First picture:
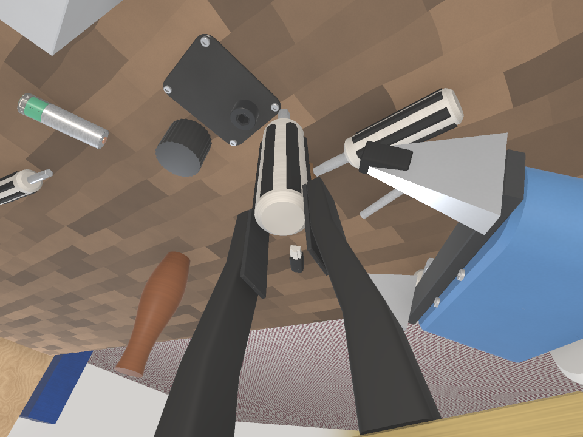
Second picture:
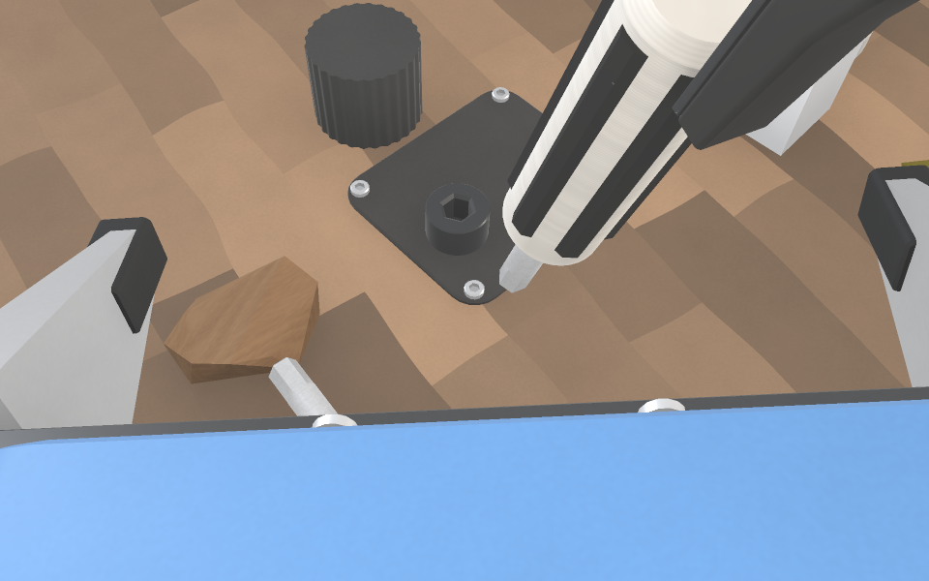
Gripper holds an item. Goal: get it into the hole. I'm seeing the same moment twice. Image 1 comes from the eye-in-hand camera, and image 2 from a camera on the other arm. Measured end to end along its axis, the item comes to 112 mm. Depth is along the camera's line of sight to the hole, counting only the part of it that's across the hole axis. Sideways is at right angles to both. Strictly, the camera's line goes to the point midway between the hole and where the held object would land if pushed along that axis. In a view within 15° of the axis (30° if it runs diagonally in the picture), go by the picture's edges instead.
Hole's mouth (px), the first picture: (242, 119)
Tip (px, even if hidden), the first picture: (283, 113)
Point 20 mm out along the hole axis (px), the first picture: (235, 136)
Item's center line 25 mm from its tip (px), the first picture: (283, 129)
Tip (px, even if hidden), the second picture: (512, 279)
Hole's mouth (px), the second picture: (457, 207)
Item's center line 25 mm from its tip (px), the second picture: (539, 238)
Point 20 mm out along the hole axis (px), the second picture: (459, 161)
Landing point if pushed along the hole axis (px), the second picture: (509, 301)
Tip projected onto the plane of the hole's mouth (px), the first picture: (286, 104)

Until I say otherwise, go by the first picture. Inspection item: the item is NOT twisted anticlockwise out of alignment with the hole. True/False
True

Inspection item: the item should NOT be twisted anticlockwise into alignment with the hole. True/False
False

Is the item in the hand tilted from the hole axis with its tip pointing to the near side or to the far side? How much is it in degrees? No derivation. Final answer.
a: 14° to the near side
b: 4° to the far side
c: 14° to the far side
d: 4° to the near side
c

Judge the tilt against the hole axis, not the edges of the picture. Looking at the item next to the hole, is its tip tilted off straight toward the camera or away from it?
Its tip is tilted off away from the camera.

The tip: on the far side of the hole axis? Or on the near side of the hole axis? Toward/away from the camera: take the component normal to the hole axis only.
Near side

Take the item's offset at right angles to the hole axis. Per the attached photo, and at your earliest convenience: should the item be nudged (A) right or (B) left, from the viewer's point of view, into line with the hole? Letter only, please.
B

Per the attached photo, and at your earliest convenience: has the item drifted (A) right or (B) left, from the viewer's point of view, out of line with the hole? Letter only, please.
A

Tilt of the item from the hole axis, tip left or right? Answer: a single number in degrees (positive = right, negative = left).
-5

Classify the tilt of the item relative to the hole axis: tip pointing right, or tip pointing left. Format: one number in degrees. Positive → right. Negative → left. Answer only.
-5

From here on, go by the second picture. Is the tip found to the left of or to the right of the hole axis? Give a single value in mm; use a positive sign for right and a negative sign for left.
16.7

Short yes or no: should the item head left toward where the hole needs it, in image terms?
Yes
